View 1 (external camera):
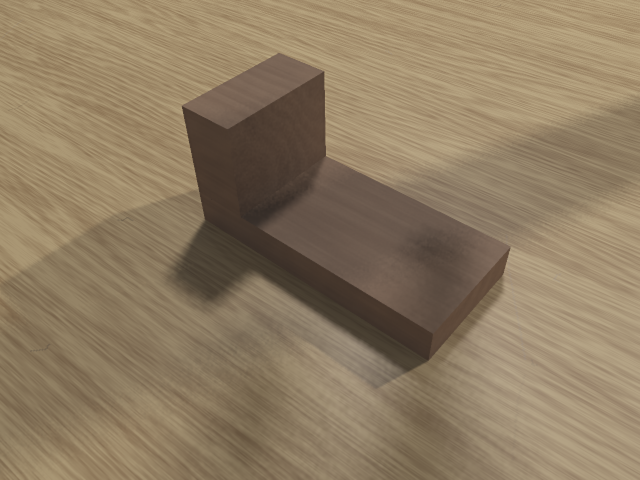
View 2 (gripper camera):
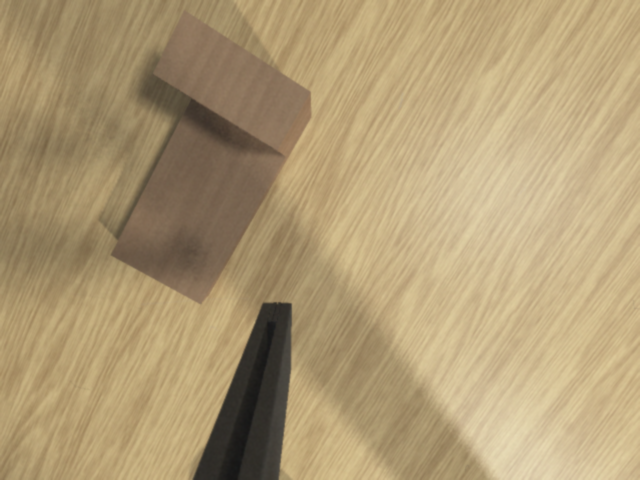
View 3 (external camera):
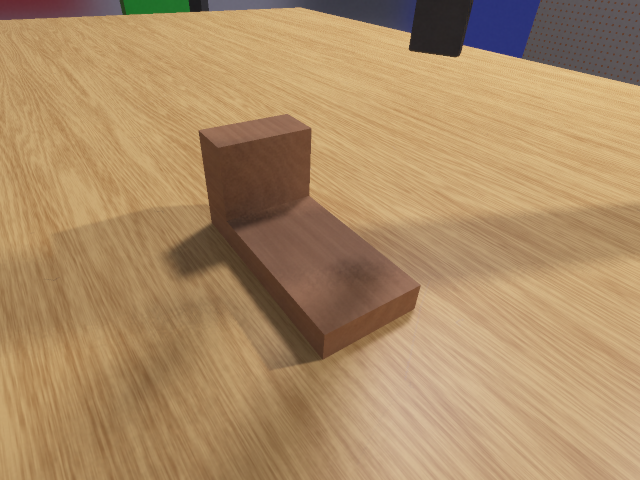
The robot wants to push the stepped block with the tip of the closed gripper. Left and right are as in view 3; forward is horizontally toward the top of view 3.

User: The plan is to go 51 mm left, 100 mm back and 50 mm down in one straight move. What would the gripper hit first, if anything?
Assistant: Nothing
